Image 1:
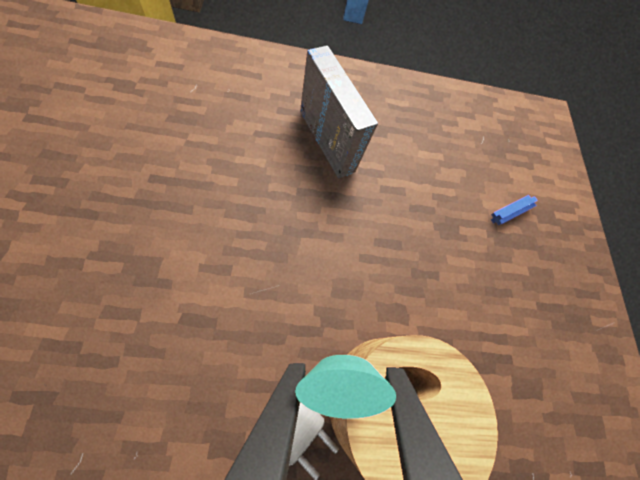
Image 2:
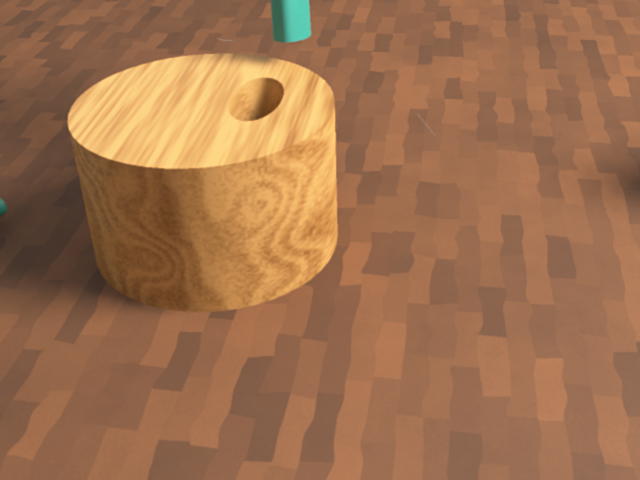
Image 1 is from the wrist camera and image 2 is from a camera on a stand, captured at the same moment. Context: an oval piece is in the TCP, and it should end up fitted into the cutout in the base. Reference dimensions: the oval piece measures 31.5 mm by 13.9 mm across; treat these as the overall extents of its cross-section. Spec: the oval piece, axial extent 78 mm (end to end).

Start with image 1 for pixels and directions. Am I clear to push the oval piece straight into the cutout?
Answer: No. Tilt the oval piece's tail end 5° toward the top of the picture and 12° to the far side, pivoting on its tip. Turn it 3° clockwise, as seen from its tail end. Move the oval piece 43.2 mm to the far side. Then guide it straight in.
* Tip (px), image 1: [345, 367]
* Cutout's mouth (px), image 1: [413, 383]
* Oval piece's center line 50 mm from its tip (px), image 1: [345, 380]
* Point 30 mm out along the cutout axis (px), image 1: [439, 389]
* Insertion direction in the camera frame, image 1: [-0.15, 0.34, 0.93]
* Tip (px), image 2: [292, 36]
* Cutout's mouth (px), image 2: [256, 98]
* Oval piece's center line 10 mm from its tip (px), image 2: [290, 9]
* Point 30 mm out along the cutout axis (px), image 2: [250, 14]
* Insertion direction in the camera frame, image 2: [0.03, 0.83, 0.56]
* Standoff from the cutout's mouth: 6.2 mm
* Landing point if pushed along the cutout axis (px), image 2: [293, 51]
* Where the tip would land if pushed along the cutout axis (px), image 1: [342, 367]
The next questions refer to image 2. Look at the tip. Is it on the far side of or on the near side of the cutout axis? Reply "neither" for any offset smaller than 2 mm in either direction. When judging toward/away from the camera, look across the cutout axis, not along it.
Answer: Far side
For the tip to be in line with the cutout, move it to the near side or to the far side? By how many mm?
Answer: Near side, 40.8 mm
